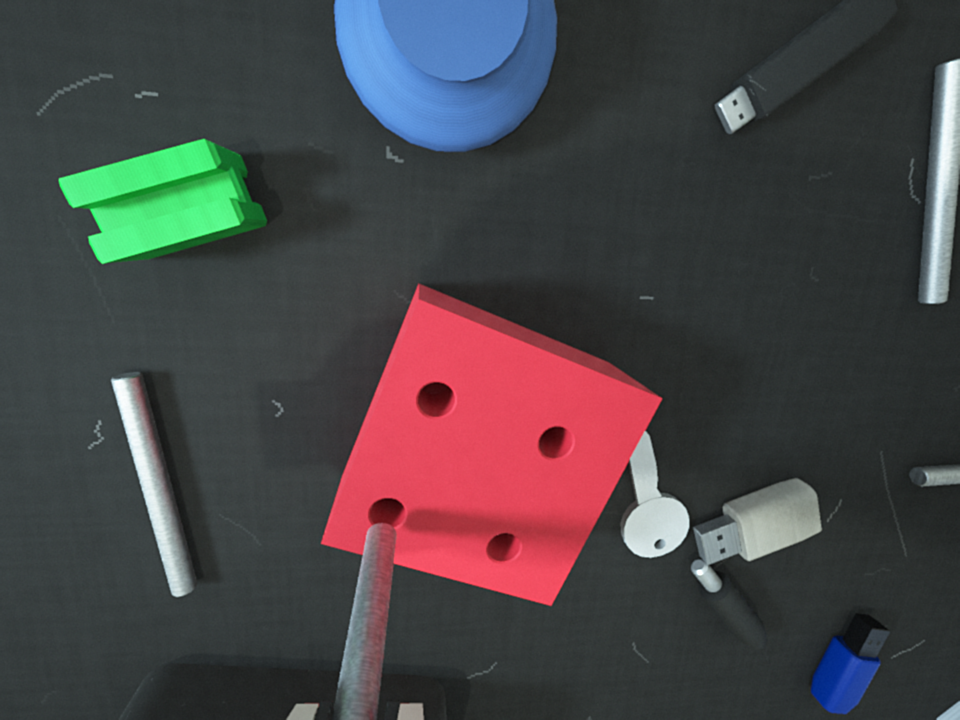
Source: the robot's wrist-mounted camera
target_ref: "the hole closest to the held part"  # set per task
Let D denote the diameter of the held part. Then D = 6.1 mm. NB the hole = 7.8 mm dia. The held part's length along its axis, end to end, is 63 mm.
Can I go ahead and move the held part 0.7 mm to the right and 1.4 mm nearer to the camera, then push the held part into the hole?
No. Tilt the held part's back end 8° nearer to the camera, pivoting on its tip. Then make that move, and slide it straight in.
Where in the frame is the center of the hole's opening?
x=387, y=514
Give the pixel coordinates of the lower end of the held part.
x=382, y=533
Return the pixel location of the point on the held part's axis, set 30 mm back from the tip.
x=359, y=682
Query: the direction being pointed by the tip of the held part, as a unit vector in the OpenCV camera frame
[-0.08, -0.40, 0.91]
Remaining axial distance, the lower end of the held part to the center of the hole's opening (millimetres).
4.8 mm
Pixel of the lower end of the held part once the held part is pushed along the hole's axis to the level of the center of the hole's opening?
x=383, y=519
